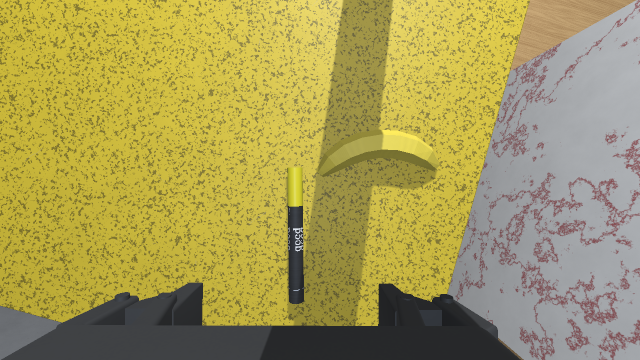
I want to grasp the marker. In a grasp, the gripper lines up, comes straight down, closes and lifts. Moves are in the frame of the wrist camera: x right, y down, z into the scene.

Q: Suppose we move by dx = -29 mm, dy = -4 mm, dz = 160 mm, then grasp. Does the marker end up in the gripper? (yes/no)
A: yes
